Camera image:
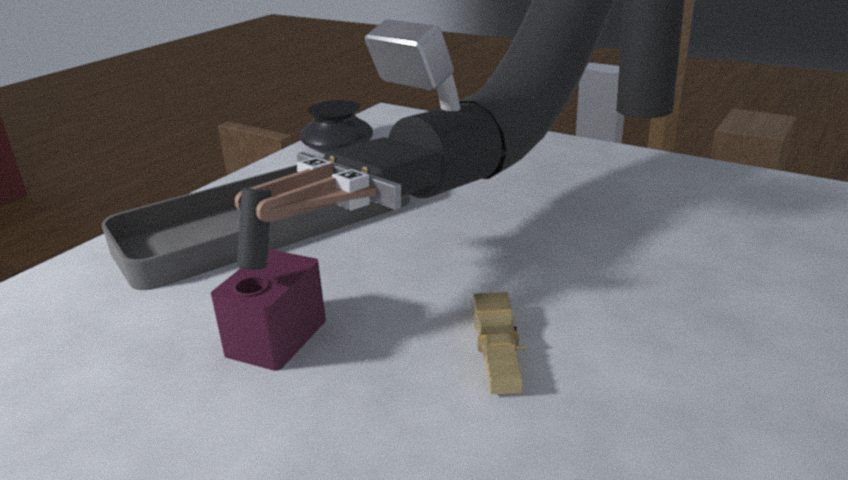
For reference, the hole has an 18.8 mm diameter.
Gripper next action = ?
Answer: Tilt the held part's top 13 deg left and 22 deg to the near side, pivoting on its tip. Move the held part 0.25 cm left and 0.12 cm to the near side. Then push it straight in.

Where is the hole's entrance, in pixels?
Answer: [251, 285]

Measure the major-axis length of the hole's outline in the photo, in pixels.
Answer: 31

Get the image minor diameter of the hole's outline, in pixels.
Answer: 15

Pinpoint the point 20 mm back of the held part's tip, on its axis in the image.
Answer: [254, 235]

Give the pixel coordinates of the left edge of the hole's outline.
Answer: [235, 288]

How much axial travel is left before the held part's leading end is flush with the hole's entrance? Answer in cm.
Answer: 1.14 cm

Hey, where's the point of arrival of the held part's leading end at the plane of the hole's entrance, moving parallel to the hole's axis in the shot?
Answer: [255, 283]

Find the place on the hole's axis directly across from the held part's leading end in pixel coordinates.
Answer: [248, 269]
